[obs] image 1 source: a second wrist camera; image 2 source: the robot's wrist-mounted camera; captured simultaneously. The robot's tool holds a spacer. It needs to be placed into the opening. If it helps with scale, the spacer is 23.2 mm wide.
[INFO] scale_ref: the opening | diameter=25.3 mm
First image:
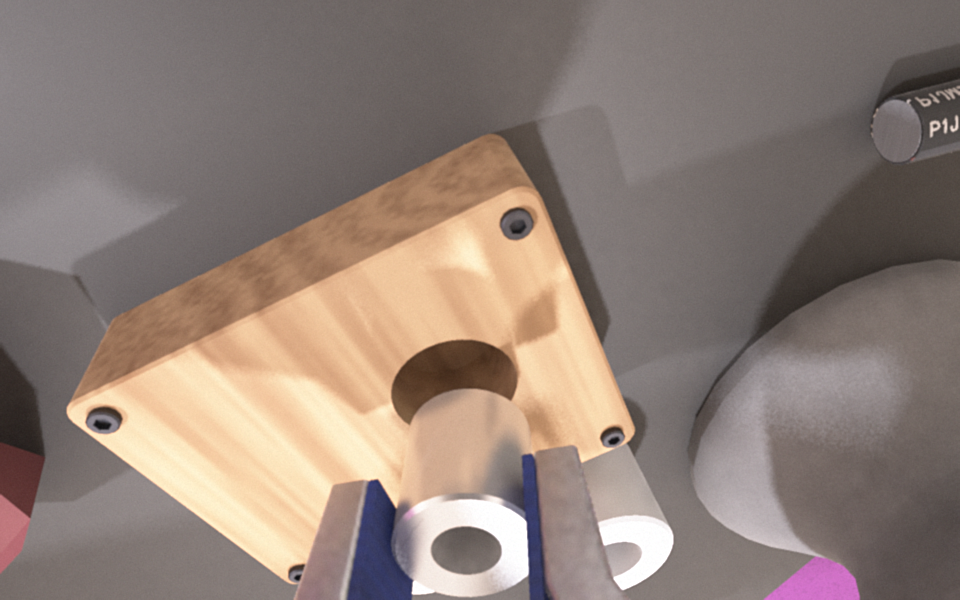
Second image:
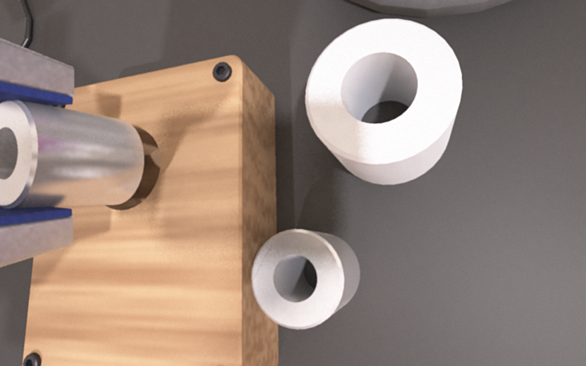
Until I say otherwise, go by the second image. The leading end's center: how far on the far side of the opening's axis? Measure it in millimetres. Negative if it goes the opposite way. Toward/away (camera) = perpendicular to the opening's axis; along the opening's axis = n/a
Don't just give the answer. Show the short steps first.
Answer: The second image: leading end at [114, 161], opening at [125, 167]
The first image: leading end at [469, 437], opening at [455, 389]
Let g be the gap along the axis, d the offset away from the second image's camera, and s the offset downward in the second image
s ≈ -0.9 mm
In the second image it looks 2.9 mm out along the axis: 0.71 g + 0.71 d = 2.9
In the first image it looks 9.5 mm out along the axis: 0.7 g - 0.72 d - 0.03 s = 9.5
Solving: g = 8.7 mm, d = -4.7 mm
Answer: -4.7

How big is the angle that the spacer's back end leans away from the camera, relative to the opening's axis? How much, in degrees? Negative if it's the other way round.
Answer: +8
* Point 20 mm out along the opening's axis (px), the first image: [473, 470]
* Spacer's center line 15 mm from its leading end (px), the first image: [468, 498]
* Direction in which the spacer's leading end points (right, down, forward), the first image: [0.00, -0.48, 0.88]
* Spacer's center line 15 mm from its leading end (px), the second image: [56, 157]
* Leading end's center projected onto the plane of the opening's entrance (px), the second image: [137, 168]
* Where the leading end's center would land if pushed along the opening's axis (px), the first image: [462, 405]
